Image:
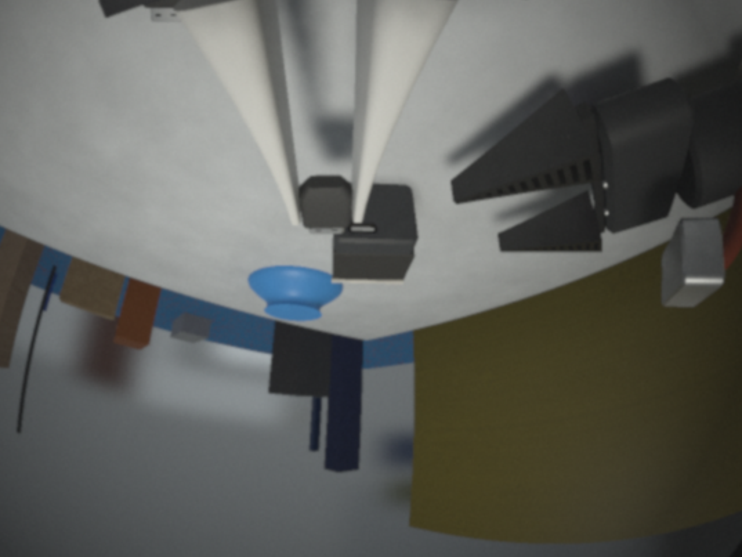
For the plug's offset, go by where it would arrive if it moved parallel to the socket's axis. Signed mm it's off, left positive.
18.5 mm

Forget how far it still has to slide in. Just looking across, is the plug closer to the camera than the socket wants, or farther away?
closer
